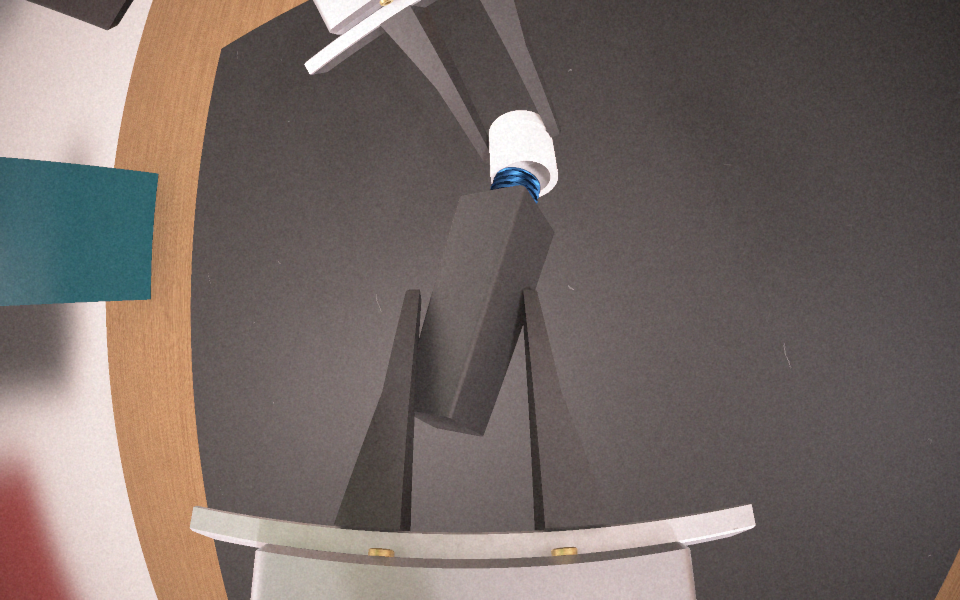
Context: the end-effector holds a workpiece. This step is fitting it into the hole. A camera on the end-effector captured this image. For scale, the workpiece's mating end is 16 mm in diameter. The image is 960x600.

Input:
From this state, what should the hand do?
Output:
Swing the workpiece's rear end 17° right, pivoting on its tip. Shift the workpiece 2.4 mm right and 0.8 mm farther from the camera. Then guide it straight in.
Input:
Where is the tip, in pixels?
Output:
(517, 182)
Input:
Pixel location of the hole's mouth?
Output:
(524, 178)
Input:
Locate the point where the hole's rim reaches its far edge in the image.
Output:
(526, 195)
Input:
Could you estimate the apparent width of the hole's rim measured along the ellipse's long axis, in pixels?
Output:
52 px
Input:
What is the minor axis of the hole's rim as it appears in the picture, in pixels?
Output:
34 px
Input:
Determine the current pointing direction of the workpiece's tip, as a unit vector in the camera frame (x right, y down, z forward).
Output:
[0.27, -0.86, 0.43]
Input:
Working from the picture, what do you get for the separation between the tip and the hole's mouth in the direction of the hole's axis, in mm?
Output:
2.3 mm
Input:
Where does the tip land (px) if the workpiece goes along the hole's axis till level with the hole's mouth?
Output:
(517, 177)
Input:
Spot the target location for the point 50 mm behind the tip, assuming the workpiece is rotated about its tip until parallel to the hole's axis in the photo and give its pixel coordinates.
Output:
(528, 324)
